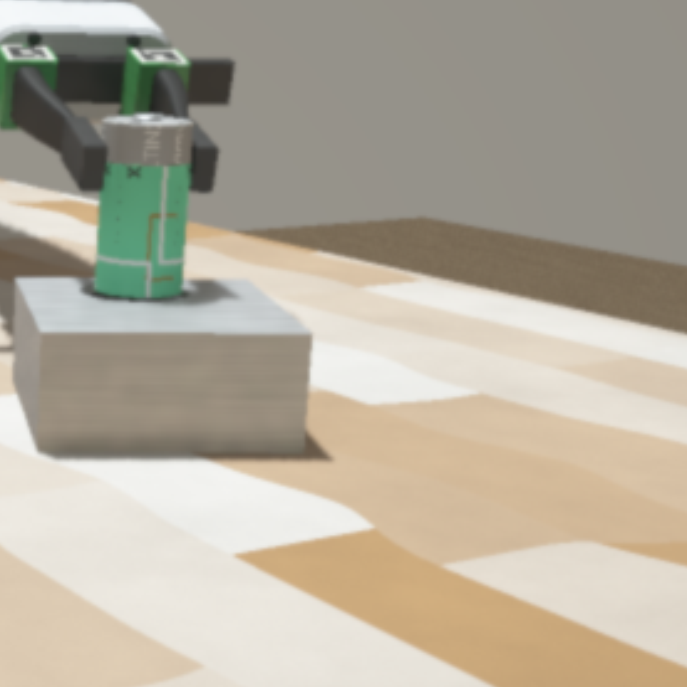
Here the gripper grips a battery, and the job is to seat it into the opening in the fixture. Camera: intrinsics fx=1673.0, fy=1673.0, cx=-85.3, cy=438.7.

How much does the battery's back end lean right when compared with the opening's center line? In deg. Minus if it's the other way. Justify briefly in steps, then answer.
Bottom at x=138, y=290
50 mm back along its center line: x=147, y=120
If it were straight, that would be at x=146, y=120
The difference has a component of 1.3 px right
At about 3.48 px/mm, that's 1.3 / 3.48 = 0.4 mm
Its back end leans asin(0.4 / 50) = 0° that way
Answer: 0

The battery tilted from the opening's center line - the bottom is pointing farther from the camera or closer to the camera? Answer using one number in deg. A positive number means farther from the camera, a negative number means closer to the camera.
0

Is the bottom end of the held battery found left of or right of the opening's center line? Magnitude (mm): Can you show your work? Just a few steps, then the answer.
Bottom at x=138, y=290, opening at x=134, y=291
Gap along the axis ≈ 0.2 mm
Pushed straight in, it lands at x=138, y=291
Its miss has a component of 3.5 px right
Scale that way ≈ 3.39 px/mm
Offset = 3.5 / 3.39 = 1.0 mm
Answer: right, 1.0 mm

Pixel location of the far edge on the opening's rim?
x=135, y=283

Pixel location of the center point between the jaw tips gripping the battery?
x=149, y=169

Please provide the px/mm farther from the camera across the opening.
0.6

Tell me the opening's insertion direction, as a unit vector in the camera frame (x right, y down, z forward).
[-0.01, 0.96, 0.27]
